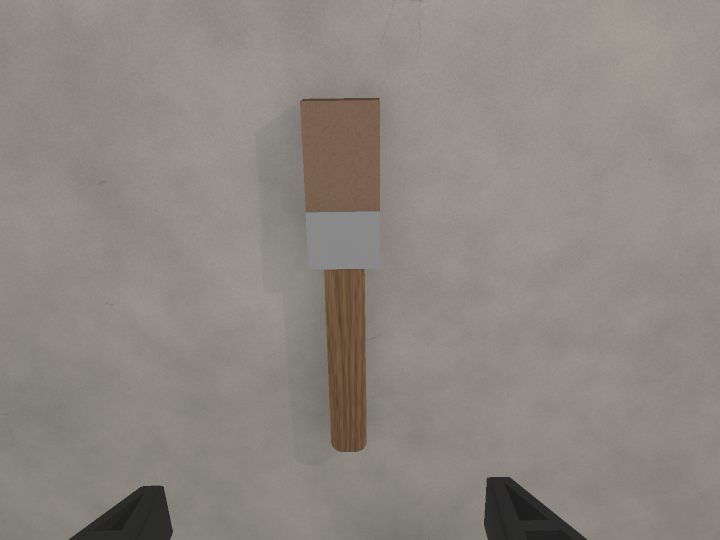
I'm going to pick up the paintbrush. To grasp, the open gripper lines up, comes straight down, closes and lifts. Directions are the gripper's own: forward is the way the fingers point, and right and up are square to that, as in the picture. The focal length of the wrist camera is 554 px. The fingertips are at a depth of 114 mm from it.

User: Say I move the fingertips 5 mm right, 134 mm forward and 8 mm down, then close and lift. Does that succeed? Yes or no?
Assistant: No

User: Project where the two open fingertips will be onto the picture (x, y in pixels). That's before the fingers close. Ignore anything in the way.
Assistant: [281, 286] and [431, 282]

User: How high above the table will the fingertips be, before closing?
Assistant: 17 mm
